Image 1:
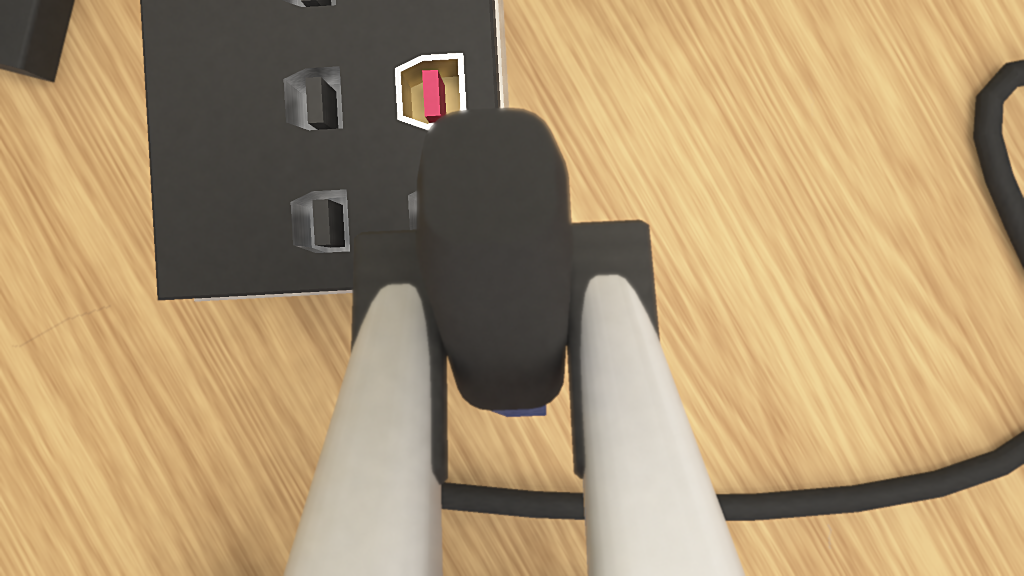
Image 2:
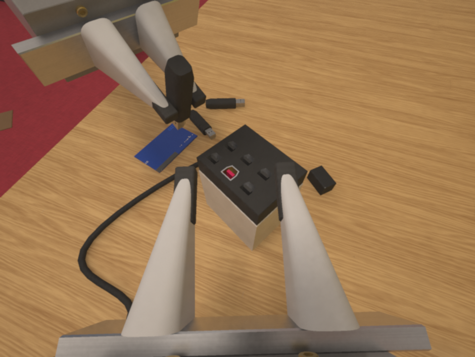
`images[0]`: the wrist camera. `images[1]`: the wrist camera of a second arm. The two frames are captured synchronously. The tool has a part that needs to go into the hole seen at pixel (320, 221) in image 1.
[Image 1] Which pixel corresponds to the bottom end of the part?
(512, 383)
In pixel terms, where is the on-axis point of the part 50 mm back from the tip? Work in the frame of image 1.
(490, 183)
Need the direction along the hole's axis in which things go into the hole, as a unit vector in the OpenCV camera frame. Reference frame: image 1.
[0.02, -0.01, 1.00]
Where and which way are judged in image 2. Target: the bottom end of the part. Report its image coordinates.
(178, 122)
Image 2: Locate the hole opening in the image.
(231, 145)
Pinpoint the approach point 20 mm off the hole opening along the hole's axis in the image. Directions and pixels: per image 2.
(230, 126)
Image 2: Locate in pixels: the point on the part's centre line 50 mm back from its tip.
(179, 67)
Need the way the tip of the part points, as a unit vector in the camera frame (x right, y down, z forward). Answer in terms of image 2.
[-0.25, 0.27, 0.93]
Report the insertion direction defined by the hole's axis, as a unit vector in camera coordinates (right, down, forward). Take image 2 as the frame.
[0.00, 0.54, 0.84]
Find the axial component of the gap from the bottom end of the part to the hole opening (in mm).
26 mm
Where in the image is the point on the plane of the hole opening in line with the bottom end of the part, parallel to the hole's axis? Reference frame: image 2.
(186, 148)
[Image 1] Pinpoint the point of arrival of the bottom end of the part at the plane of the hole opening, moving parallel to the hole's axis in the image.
(516, 363)
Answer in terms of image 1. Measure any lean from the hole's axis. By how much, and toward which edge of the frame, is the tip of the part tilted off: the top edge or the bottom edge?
22° toward the bottom edge
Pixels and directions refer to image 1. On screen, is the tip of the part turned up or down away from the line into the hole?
down
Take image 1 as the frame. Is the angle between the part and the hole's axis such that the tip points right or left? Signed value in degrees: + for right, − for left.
1
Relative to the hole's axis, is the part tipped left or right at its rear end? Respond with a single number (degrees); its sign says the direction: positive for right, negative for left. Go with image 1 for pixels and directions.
-1
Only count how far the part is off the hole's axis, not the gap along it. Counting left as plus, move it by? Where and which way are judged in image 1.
27 mm
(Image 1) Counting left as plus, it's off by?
-27 mm
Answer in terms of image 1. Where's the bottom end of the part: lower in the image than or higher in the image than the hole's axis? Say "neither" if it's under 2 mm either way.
lower
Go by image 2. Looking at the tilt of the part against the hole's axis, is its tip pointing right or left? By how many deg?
left, 11°
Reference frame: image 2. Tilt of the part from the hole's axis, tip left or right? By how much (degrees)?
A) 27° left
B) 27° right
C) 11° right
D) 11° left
D
